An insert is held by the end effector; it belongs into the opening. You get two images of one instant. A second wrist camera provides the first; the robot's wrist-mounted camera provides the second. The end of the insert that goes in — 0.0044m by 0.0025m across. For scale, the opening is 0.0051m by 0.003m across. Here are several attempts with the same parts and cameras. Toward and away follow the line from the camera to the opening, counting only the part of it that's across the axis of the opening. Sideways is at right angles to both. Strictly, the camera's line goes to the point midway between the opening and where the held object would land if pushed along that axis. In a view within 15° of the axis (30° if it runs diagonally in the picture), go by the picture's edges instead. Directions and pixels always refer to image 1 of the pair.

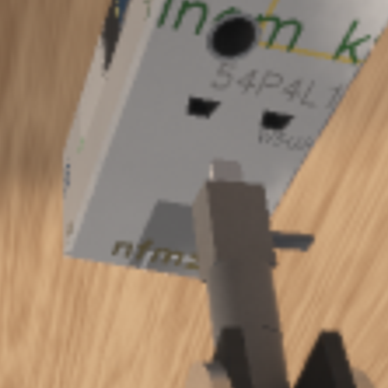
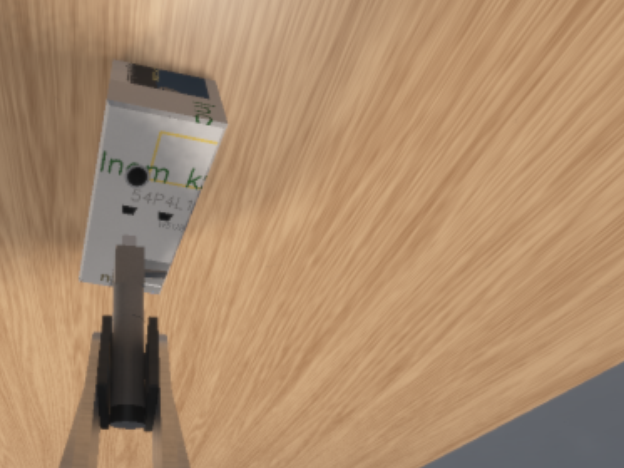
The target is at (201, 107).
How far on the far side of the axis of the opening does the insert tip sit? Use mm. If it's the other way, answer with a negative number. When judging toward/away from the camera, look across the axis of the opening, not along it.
-3.0

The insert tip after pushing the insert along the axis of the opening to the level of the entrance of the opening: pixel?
(208, 90)

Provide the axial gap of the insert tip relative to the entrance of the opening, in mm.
19.2 mm

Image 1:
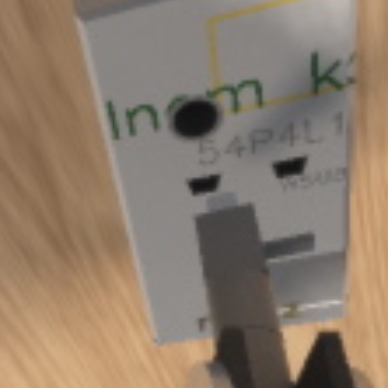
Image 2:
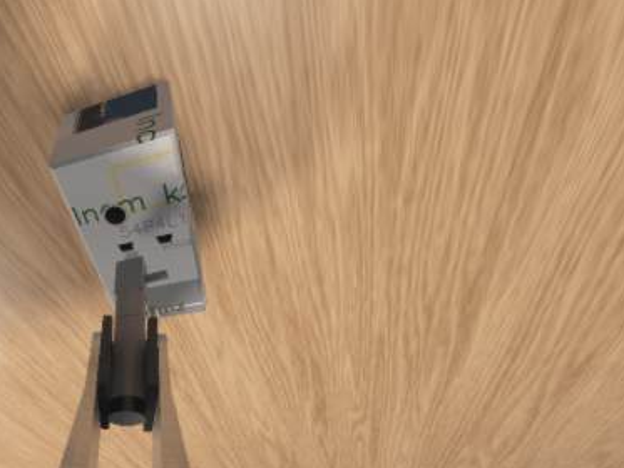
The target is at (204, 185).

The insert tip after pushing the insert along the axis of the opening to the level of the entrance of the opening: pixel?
(218, 183)

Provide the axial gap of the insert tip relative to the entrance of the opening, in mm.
3.8 mm

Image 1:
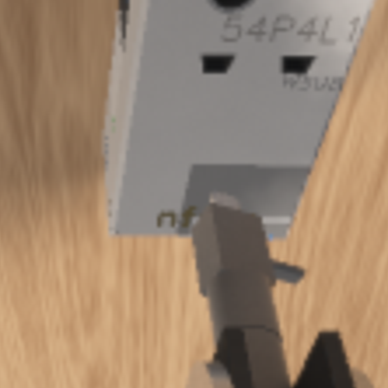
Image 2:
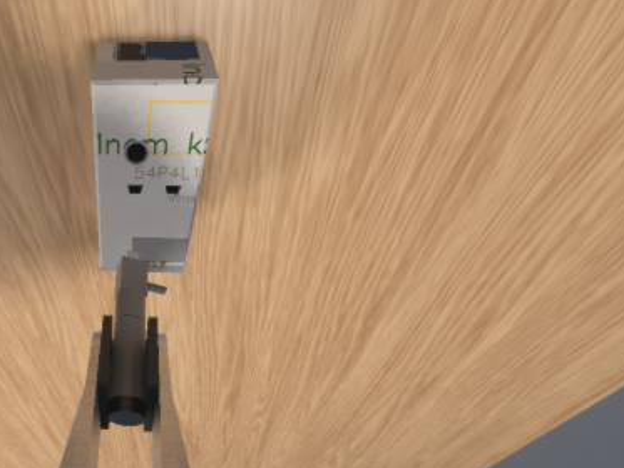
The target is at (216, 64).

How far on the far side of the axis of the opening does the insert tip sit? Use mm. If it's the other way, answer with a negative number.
8.6

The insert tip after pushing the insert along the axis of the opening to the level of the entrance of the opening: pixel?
(204, 112)

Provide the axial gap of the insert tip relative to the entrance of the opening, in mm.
22.9 mm

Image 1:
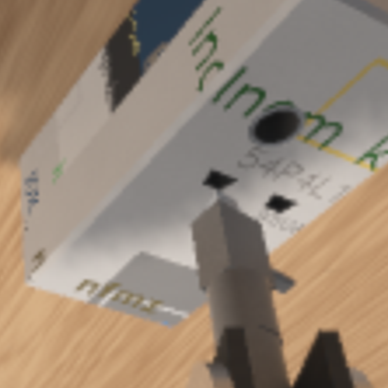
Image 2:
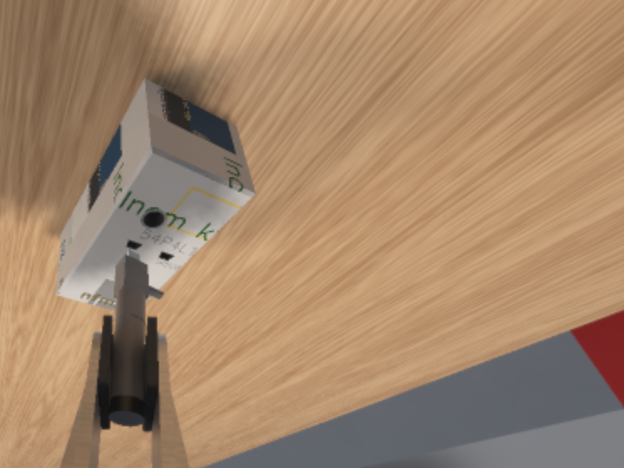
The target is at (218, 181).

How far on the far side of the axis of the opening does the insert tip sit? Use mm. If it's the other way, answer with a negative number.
-1.3

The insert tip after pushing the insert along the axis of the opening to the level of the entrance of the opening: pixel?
(216, 175)

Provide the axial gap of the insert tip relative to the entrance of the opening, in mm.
4.8 mm
